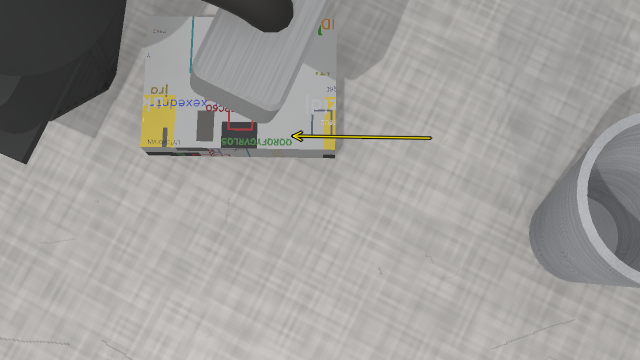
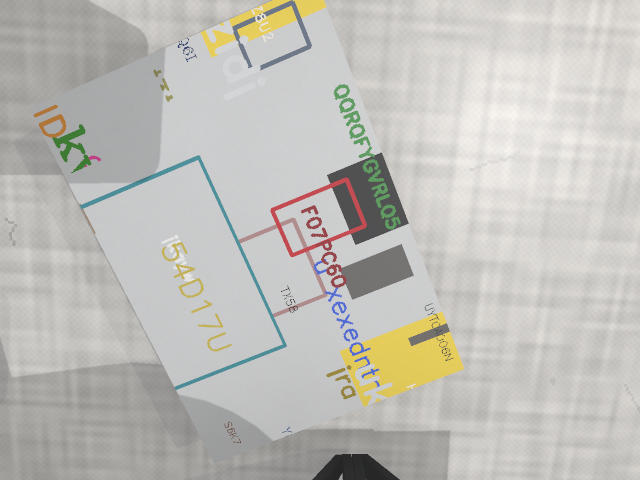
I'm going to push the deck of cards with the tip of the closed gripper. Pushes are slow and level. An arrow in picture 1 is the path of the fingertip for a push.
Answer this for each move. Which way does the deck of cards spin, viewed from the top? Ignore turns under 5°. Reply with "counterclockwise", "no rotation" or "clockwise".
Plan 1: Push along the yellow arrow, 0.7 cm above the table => clockwise
